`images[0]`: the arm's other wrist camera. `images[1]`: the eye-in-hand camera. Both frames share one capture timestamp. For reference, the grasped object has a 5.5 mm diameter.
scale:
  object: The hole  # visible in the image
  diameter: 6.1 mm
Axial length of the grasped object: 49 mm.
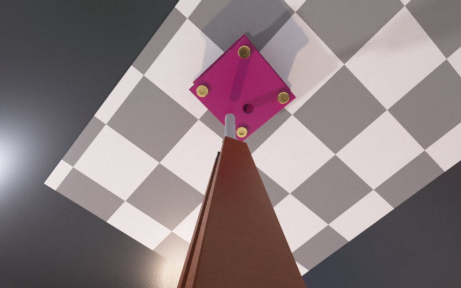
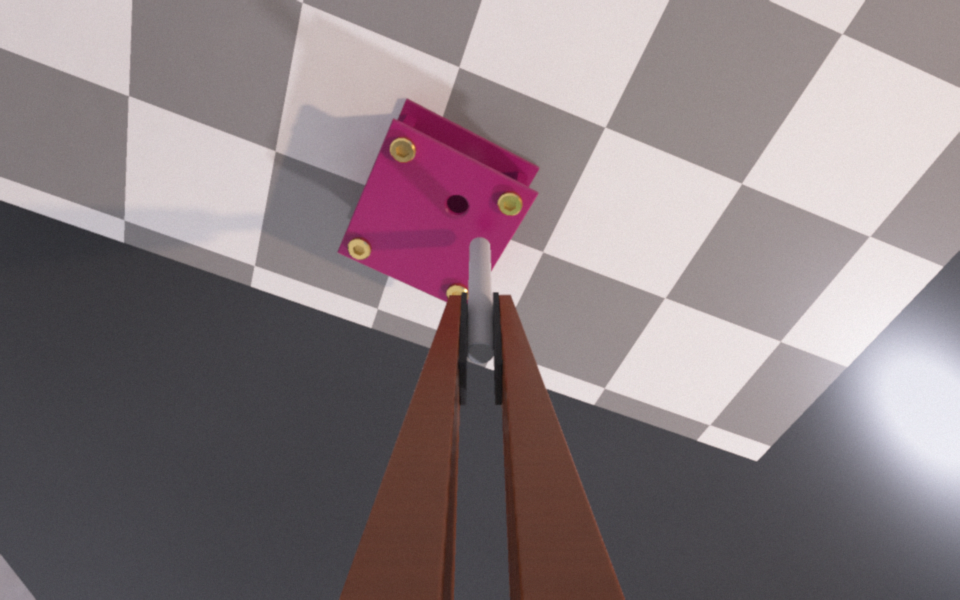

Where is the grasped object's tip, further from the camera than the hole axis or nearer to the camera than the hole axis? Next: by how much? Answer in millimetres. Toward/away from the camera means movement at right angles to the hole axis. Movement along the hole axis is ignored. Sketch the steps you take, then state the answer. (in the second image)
The second image: tip at [479, 246], hole at [457, 205]
The first image: tip at [230, 117], hole at [248, 108]
Let g be the gap along the axis, d the offset away from the second image's camera, and s the offset to the right in the second image
s ≈ 8.5 mm
In the second image it looks 8.6 mm out along the axis: 0.45 g + 0.89 d - 0.05 s = 8.6
In the first image it looks 3.4 mm out along the axis: 0.31 g - 0.65 d + 0.69 s = 3.4
Solving: g = 6.5 mm, d = 6.9 mm
So: 6.9 mm further
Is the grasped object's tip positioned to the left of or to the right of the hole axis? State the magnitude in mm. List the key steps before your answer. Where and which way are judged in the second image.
Tip at [479, 246], hole at [457, 205]
Gap along the axis ≈ 6.4 mm
Pushed straight in, it lands at [482, 234]
Its miss has a component of 31.2 px to the right
Scale that way ≈ 3.65 px/mm
Offset = 31.2 / 3.65 = 8.5 mm
So: 8.5 mm right
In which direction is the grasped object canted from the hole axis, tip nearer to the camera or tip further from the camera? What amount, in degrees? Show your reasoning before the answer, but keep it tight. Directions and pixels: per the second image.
If it were straight, the grasped object would be seen about 30° from end-on
It's seen about 26° from end-on
Its rear end leans 30 - 26 = 4° nearer to the camera, so its tip points further from the camera
So: 4 deg further
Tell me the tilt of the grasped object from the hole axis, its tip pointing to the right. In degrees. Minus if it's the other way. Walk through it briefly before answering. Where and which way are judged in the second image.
Tip at [479, 246]
30 mm back along its center line: [480, 304]
If it were straight, that would be at [467, 309]
The difference has a component of 11.0 px to the right
At about 4.37 px/mm, that's 11.0 / 4.37 = 2.5 mm
Its rear end leans asin(2.5 / 30) = 5° that way, so its tip points to the left
So: -5
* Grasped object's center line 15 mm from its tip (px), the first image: [230, 130]
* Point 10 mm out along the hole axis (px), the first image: [249, 114]
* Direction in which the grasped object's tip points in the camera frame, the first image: [-0.02, -0.51, 0.86]
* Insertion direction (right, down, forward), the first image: [0.00, -0.42, 0.91]
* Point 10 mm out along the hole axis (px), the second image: [452, 222]
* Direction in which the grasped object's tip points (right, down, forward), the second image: [-0.02, -0.51, 0.86]
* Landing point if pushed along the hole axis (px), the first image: [230, 113]
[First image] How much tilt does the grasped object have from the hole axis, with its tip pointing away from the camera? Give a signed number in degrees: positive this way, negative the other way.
-6
